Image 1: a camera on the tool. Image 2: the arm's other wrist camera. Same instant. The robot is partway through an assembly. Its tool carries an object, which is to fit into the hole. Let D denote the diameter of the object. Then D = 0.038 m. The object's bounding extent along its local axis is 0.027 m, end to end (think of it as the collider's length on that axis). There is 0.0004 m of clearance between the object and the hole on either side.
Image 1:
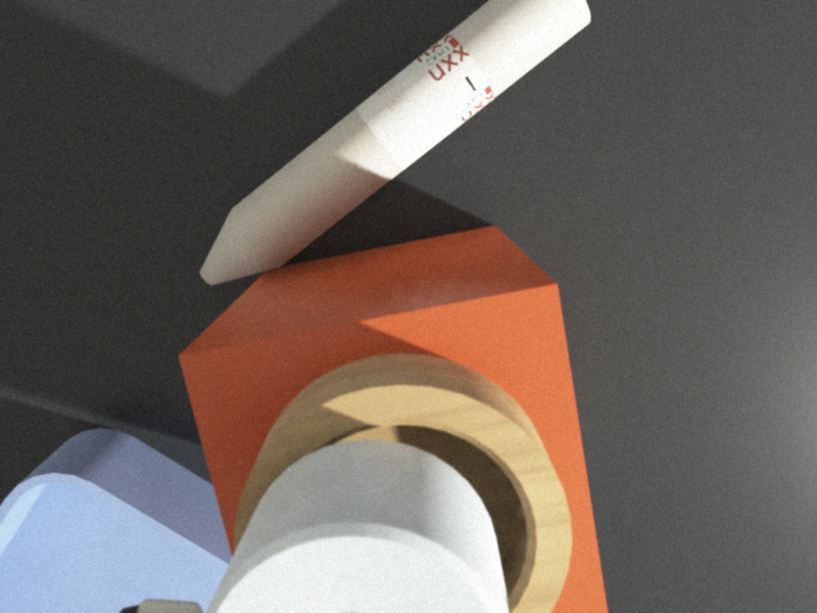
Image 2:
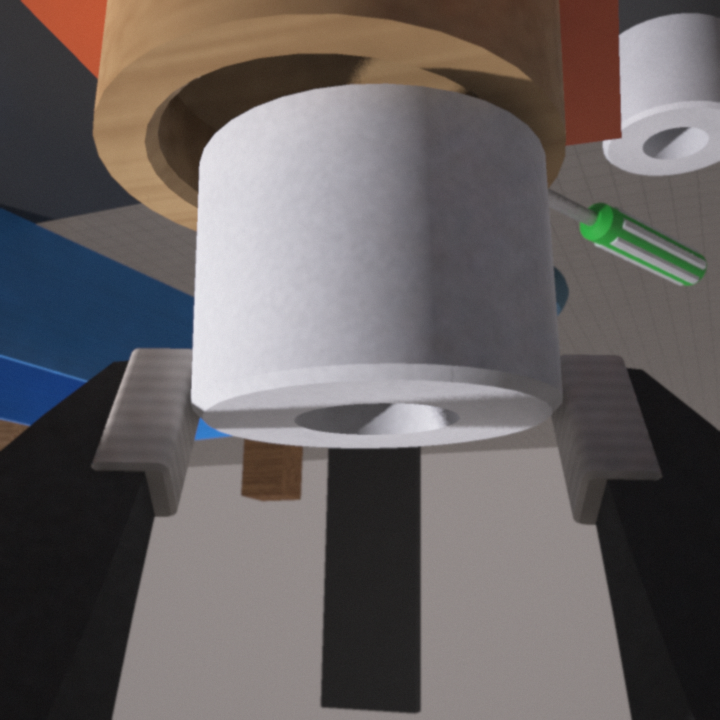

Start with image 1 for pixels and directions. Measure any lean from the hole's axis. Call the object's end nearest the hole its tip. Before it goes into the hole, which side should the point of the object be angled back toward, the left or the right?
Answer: It should be angled back toward the left.

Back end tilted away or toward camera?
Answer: toward

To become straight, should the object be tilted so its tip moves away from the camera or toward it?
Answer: It should be tilted so its tip moves toward the camera.

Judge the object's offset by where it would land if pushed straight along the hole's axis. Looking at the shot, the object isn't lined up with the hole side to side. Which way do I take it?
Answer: Right

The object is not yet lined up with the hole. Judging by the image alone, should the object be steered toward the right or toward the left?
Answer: Toward the right

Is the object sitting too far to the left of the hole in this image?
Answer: Yes

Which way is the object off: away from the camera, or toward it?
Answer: away

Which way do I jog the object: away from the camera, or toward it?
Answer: toward

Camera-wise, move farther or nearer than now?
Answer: Nearer
